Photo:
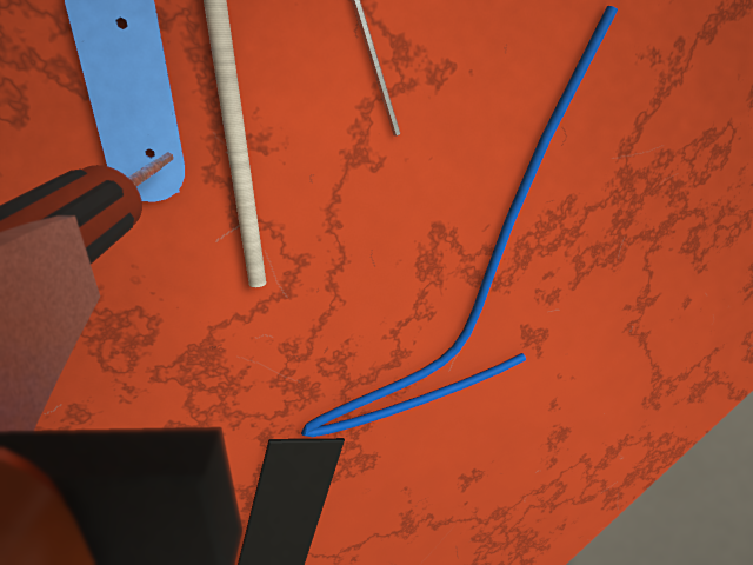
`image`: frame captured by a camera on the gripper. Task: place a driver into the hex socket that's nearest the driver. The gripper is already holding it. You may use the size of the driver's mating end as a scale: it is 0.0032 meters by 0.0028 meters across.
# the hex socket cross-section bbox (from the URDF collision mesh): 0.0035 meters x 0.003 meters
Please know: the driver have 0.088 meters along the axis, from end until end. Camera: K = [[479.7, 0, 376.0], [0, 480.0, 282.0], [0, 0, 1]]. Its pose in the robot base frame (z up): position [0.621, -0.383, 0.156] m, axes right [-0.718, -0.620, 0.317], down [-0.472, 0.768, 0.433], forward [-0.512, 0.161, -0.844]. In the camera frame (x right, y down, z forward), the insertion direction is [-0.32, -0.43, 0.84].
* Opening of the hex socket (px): (149, 153)
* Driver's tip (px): (169, 156)
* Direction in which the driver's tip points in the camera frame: [-0.02, -0.47, 0.88]
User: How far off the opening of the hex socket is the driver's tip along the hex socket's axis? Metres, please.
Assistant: Hard to tell from nearly end-on: about 0.0040 to 0.0230 m. A look from the side would help.
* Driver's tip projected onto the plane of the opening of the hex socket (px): (170, 150)
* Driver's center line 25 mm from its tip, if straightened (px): (165, 175)
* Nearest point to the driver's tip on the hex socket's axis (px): (147, 160)
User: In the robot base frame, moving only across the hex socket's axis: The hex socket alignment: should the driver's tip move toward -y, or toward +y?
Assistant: +y
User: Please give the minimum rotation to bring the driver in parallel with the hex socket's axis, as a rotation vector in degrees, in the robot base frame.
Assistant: [12, -12, 0]
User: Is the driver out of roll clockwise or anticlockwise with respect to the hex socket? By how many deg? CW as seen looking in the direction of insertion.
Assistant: Hard to tell from this view: probably between 15 deg clockwise and 14 deg anticlockwise. I'd look again from closer, or from another side.
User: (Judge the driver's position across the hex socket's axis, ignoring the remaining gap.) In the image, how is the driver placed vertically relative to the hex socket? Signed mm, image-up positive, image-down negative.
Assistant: +0.7 mm
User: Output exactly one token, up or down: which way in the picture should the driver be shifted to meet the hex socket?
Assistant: down
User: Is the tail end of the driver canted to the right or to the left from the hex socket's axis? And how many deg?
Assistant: 17 deg left
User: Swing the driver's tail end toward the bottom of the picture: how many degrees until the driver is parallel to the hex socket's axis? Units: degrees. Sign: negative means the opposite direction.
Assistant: -1
